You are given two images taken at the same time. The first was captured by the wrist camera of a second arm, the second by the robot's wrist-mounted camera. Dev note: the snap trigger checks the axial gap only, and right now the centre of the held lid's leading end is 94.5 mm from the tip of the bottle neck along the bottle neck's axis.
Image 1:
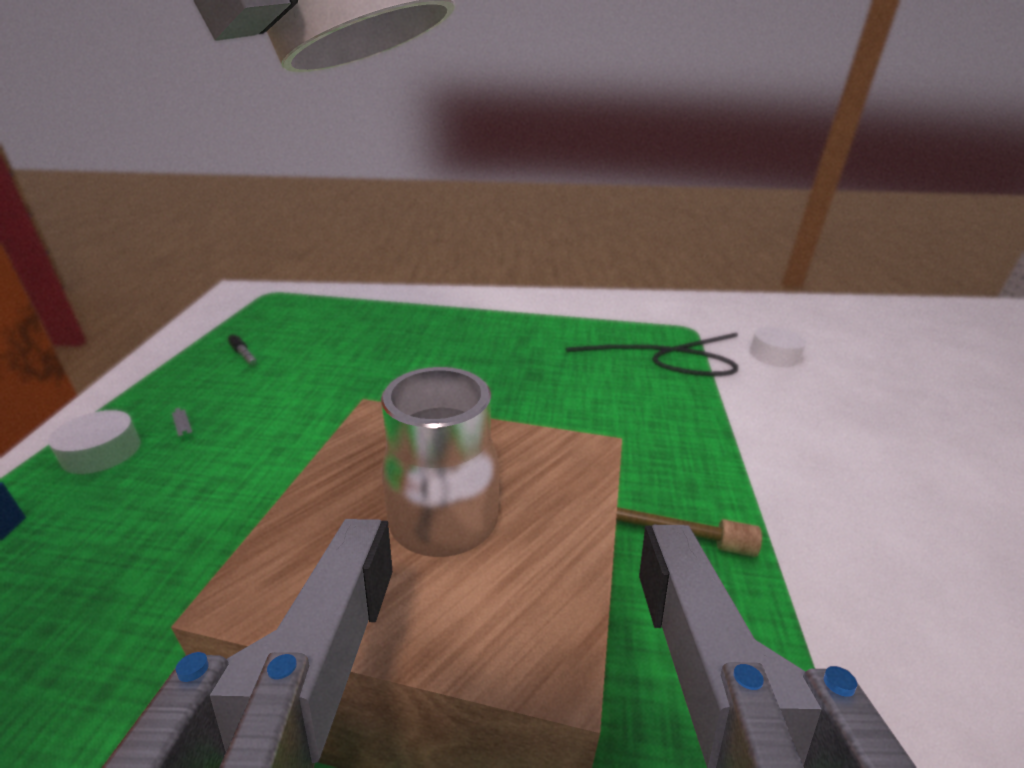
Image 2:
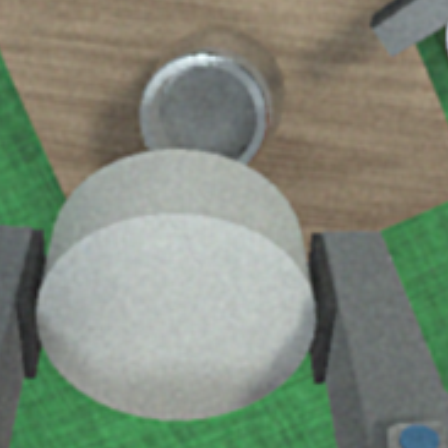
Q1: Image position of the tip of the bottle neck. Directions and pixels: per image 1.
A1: (436, 393)

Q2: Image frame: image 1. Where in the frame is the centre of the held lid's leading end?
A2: (370, 39)

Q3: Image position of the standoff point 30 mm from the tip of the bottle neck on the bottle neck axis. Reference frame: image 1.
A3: (431, 306)

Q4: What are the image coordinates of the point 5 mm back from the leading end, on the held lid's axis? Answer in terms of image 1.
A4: (360, 13)

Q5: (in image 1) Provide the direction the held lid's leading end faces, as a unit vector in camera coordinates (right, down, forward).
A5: [0.31, 0.85, 0.43]

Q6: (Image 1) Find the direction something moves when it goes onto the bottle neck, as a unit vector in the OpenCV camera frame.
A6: [-0.03, 0.84, 0.54]

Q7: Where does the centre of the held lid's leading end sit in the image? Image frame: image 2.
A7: (177, 256)

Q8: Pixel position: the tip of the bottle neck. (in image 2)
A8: (202, 118)

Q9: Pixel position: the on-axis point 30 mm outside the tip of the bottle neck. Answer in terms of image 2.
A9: (188, 139)

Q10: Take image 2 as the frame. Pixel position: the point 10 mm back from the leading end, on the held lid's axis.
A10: (176, 295)

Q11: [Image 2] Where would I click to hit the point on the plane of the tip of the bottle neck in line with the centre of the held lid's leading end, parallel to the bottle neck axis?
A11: (227, 146)

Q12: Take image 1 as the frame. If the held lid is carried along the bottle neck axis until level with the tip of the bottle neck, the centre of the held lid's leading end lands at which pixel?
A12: (405, 394)

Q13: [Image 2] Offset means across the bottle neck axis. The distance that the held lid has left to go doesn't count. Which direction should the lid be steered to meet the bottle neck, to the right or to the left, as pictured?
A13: It should be steered to the left.

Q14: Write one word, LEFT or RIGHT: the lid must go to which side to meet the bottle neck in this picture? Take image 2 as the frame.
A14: LEFT

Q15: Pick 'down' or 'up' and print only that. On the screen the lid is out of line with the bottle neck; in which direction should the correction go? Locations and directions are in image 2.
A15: up

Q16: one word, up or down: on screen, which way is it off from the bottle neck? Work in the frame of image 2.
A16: down

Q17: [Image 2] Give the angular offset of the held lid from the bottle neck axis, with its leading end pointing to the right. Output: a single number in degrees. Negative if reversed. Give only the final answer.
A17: -7

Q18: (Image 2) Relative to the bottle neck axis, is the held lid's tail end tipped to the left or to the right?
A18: right

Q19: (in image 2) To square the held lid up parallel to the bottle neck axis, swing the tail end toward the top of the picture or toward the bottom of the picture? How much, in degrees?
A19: 19° up

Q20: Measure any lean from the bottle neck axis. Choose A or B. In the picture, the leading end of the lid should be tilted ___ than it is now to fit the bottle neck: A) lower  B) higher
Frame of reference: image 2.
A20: A

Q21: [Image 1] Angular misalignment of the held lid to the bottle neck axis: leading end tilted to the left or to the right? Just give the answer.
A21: right
